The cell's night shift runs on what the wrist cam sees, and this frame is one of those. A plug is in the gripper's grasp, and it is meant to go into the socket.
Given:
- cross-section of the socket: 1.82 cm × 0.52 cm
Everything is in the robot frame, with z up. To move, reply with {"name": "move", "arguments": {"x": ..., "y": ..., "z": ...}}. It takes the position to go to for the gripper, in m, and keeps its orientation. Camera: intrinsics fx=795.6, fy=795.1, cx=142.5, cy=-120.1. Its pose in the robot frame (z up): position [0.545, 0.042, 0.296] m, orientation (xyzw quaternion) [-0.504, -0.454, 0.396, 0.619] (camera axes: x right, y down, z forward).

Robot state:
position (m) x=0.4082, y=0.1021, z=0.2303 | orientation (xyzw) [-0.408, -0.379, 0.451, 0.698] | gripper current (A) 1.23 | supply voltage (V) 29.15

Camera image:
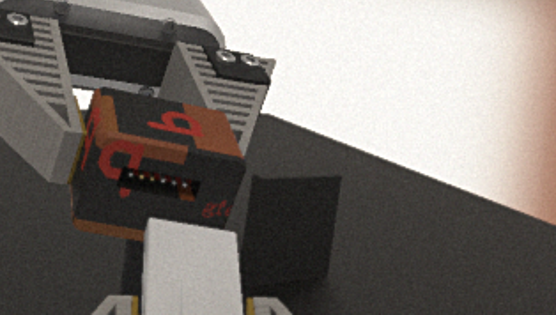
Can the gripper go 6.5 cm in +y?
{"name": "move", "arguments": {"x": 0.4082, "y": 0.1671, "z": 0.2303}}
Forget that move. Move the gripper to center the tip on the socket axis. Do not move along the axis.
{"name": "move", "arguments": {"x": 0.4082, "y": 0.0972, "z": 0.2317}}
